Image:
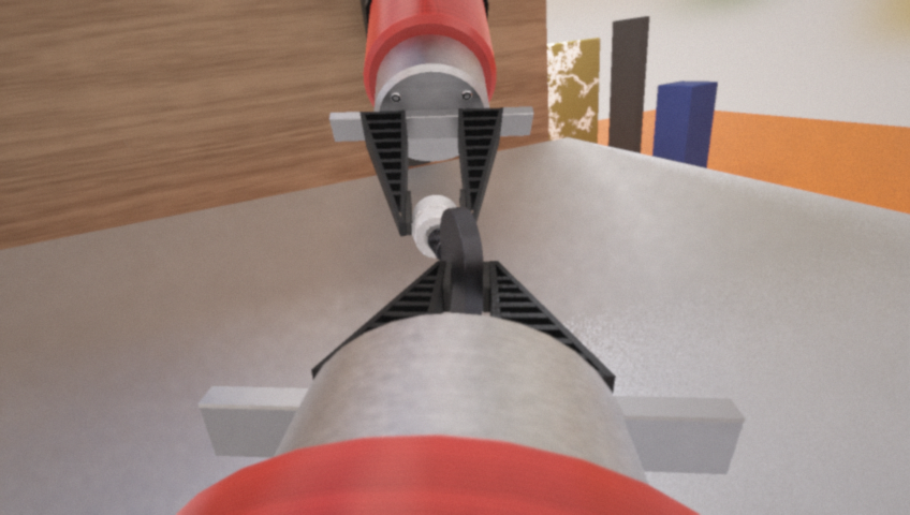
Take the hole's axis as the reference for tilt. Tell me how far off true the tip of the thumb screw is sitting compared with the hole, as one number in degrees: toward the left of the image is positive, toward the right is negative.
13.8°
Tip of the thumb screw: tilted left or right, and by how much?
Left by 13.8°
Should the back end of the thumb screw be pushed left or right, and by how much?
Left, 13.8°
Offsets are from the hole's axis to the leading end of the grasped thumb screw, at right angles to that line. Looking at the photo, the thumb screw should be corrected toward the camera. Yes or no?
No
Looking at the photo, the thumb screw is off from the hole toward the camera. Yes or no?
Yes
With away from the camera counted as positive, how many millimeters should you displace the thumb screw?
1.7 mm
